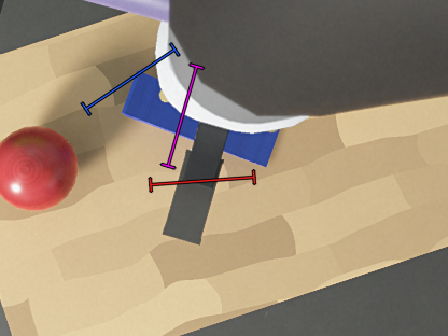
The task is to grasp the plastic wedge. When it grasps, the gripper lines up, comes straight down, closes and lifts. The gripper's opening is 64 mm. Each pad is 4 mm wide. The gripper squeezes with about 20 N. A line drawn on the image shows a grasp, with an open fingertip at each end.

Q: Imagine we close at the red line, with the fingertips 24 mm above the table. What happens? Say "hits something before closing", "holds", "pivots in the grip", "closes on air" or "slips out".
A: closes on air
